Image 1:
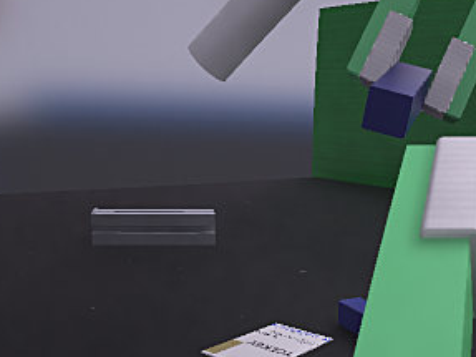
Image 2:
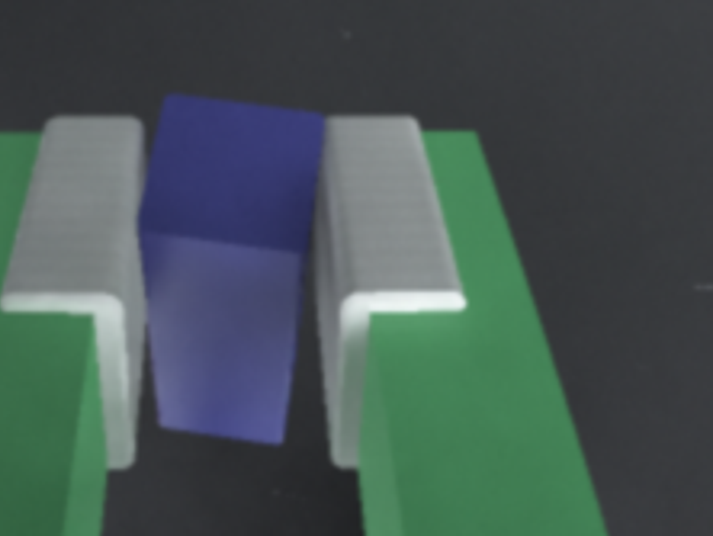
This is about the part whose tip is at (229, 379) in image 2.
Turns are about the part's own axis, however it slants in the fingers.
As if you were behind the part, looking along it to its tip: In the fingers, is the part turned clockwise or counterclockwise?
Clockwise

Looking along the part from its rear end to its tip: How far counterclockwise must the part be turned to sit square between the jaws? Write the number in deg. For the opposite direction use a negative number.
9.2

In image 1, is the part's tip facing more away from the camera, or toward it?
Toward

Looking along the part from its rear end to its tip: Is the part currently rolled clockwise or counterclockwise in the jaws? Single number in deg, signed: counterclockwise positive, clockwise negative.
-9.2
